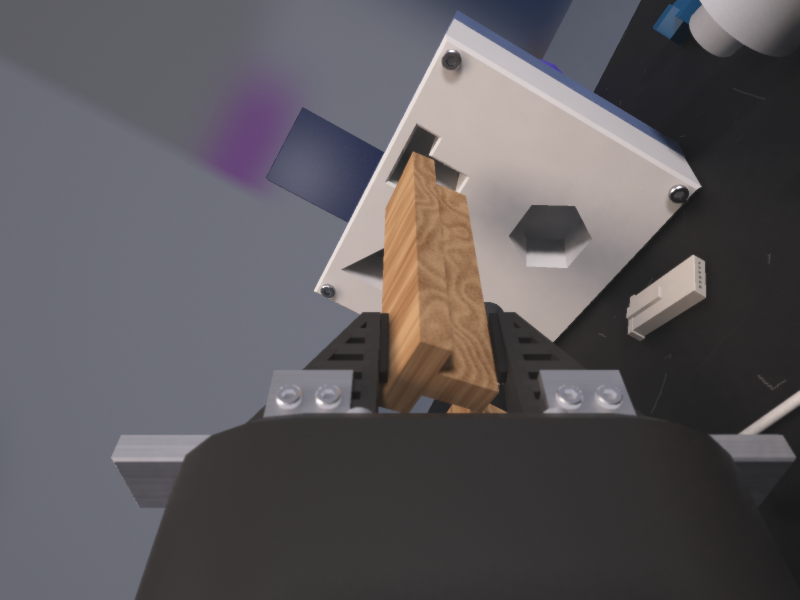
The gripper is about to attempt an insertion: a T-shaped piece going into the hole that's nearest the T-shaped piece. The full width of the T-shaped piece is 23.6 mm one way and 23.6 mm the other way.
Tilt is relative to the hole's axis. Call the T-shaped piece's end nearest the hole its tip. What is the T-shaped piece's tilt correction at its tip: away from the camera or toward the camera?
The tip needs 2° away from the camera.
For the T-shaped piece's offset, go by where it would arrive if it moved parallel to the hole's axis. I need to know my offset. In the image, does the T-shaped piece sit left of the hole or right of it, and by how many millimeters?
Right of it, 2 mm
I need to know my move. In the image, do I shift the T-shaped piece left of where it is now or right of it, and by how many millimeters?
Left of it, 2 mm
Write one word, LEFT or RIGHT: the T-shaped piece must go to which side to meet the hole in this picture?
LEFT
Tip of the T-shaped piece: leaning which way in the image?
Left
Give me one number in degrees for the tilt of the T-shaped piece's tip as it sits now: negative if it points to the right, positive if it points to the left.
+11°
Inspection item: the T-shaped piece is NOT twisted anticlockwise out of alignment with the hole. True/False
False
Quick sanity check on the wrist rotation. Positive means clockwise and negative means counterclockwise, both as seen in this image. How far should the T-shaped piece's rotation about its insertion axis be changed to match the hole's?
3°
